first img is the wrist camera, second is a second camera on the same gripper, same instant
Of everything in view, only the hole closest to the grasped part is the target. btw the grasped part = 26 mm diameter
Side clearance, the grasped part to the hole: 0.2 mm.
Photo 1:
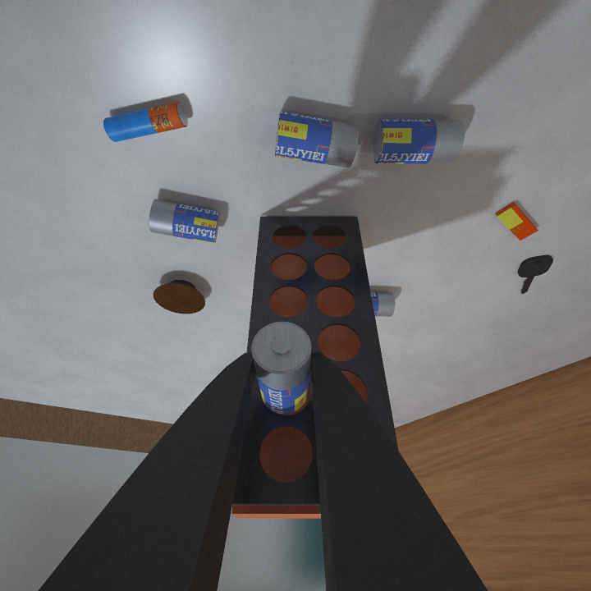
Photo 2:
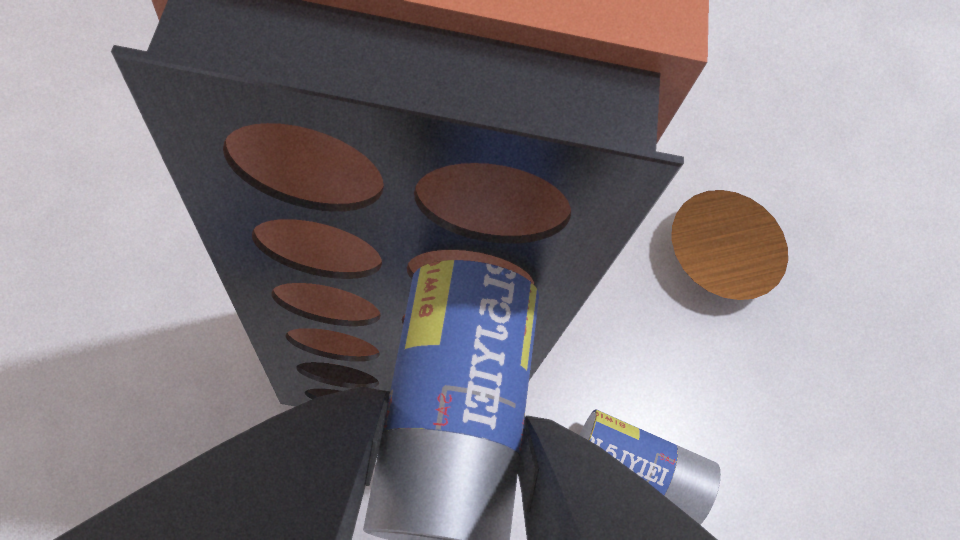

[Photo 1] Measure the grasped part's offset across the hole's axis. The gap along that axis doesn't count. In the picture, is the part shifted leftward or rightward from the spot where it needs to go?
It's shifted leftward.
